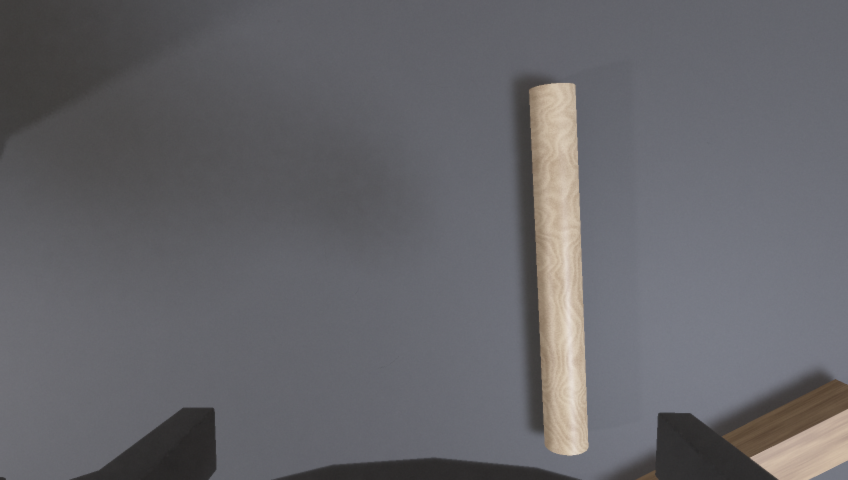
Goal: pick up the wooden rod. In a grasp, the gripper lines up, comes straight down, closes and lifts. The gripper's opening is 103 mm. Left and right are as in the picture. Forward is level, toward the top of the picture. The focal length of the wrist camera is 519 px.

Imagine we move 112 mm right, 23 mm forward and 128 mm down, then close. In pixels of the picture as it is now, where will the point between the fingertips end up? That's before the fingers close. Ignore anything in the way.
(671, 266)

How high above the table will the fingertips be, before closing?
7 mm

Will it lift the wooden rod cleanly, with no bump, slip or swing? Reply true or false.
false

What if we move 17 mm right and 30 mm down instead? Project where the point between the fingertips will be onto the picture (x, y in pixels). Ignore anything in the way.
(491, 393)

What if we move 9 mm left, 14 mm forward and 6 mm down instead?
(399, 376)

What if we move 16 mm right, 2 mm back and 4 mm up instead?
(505, 460)
